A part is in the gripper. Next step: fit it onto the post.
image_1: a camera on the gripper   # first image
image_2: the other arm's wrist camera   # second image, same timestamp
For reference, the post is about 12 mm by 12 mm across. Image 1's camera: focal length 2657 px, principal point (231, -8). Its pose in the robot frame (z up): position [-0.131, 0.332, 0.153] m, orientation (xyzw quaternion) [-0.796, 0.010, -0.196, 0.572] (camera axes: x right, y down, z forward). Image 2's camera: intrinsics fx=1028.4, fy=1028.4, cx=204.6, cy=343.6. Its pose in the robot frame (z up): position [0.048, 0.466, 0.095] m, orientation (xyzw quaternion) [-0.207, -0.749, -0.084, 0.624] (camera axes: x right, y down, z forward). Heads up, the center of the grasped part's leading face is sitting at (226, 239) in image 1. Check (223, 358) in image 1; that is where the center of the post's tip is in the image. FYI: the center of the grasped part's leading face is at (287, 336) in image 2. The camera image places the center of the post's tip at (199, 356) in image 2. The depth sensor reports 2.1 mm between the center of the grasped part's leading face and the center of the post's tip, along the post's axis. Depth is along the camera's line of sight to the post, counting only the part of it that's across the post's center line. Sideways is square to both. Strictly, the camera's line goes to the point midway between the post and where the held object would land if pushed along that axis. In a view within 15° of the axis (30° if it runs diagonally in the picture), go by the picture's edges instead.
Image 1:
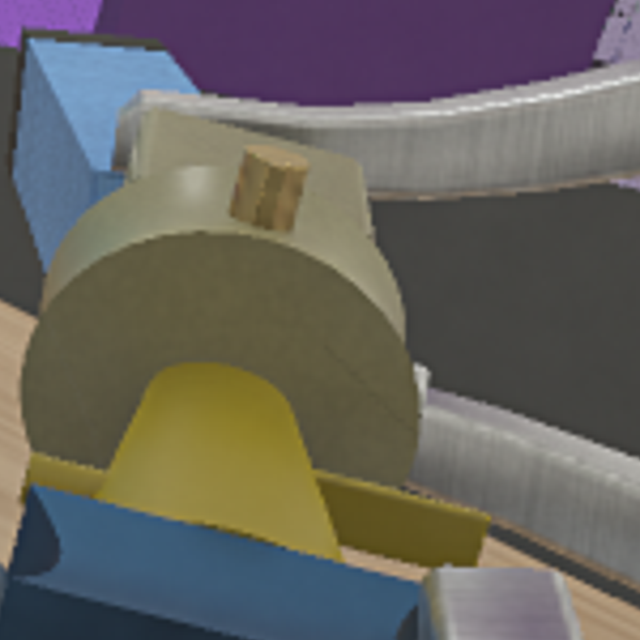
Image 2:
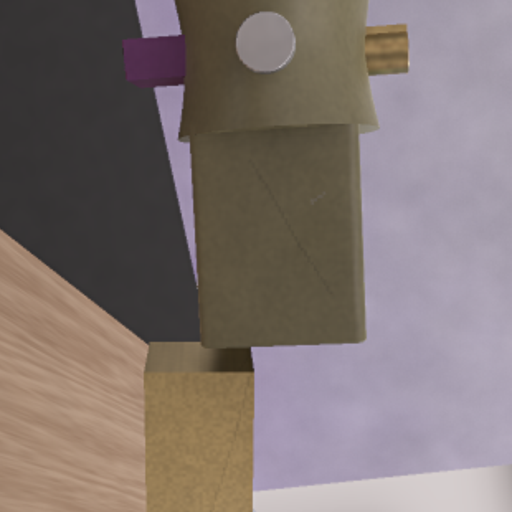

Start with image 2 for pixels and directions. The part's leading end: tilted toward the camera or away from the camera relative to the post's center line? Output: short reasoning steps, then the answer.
If it were straight, the part would be seen about 75° from end-on
It's seen about 83° from end-on
Its tail end leans 83 - 75 = 8° away from the camera, so its leading end points toward the camera
Answer: toward
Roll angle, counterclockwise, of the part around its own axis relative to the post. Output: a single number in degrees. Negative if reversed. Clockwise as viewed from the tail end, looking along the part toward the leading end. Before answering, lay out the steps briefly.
Across its leading end, its midline runs from (210, 338) to (365, 333)
Matched to the post, that would run from (209, 340) to (364, 331)
So it's rolled about 8° clockwise
Answer: -8
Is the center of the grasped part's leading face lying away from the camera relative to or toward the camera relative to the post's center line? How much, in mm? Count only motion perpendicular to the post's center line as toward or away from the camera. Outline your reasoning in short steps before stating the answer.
Image 2: leading end at (287, 336), post at (199, 356)
Image 1: leading end at (226, 239), post at (223, 358)
Let g be the gap along the axis, d the offset away from image 2's camera, and s the offset to the right in image 2
s ≈ 10.0 mm
In image 2 it looks 2.3 mm out along the axis: 0.96 g + 0.29 d - 0.01 s = 2.3
In image 1 it looks 4.7 mm across the axis (right is positive): -0.8 d + 0.6 s = 4.7
Solving: g = 2.0 mm, d = 1.6 mm
Answer: 1.6 mm away
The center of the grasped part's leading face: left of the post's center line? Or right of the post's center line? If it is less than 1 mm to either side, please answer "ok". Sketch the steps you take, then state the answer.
Leading end at (287, 336), post at (199, 356)
Gap along the axis ≈ 2.1 mm
Pushed straight on, it lands at (286, 353)
Its miss has a component of 87.4 px right
Scale that way ≈ 8.76 px/mm
Offset = 87.4 / 8.76 = 10.0 mm
Answer: right
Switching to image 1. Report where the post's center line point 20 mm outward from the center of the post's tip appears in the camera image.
(264, 433)
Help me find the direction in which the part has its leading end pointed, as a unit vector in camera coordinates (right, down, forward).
[0.01, -0.17, 0.99]
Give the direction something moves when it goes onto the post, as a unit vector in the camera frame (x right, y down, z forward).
[-0.15, -0.13, 0.98]
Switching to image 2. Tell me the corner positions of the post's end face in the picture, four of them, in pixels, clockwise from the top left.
(149, 342), (249, 342), (254, 372), (143, 372)
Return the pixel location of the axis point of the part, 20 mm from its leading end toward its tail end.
(279, 158)
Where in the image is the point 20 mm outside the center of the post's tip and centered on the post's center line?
(199, 179)
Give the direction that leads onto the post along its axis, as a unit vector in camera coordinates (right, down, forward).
[0.00, 0.96, 0.27]
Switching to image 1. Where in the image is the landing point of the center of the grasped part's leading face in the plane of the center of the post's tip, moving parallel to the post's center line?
(222, 233)
